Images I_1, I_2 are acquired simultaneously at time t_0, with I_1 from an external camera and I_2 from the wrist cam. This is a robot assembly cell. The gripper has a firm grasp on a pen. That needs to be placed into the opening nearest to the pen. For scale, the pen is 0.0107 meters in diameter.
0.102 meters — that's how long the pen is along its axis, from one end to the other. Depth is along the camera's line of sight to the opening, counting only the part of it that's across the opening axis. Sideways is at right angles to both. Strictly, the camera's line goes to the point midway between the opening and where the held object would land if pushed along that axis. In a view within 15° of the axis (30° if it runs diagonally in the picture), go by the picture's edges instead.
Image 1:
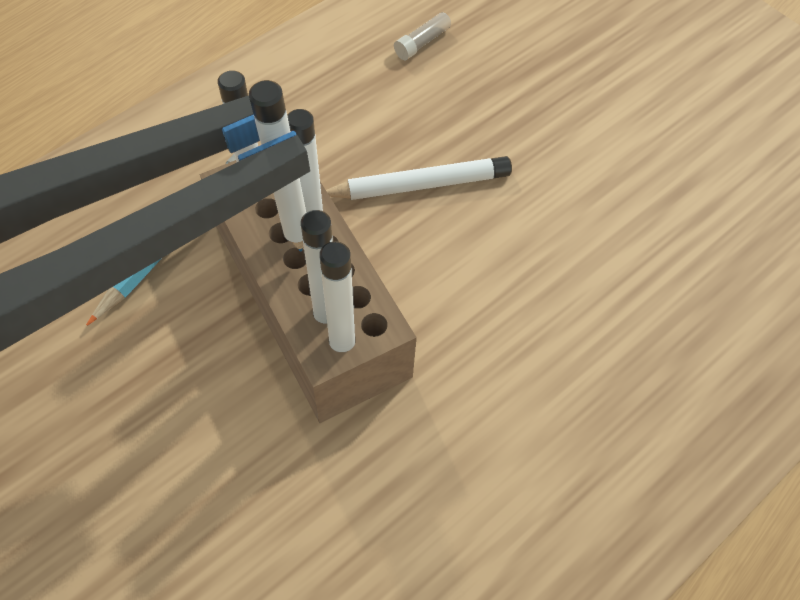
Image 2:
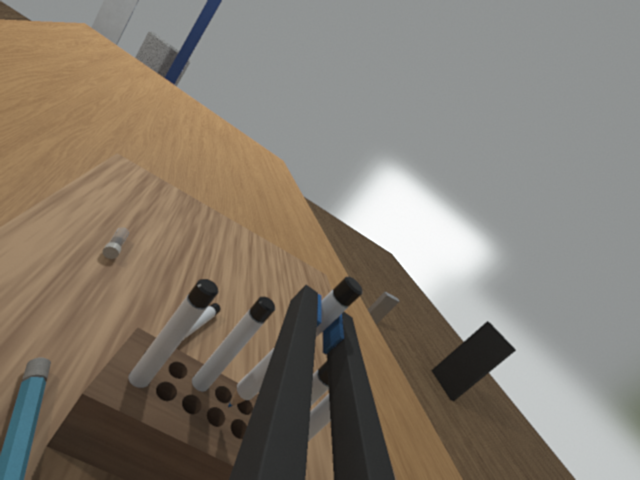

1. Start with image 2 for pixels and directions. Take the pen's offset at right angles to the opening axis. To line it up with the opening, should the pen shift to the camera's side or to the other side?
the camera's side

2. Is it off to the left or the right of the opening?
right

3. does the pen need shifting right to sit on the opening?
no

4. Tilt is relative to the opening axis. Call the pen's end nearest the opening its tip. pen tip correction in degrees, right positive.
3

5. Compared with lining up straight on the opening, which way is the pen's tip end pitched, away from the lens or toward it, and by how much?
Away from the lens, 2°

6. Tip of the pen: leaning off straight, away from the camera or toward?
Away
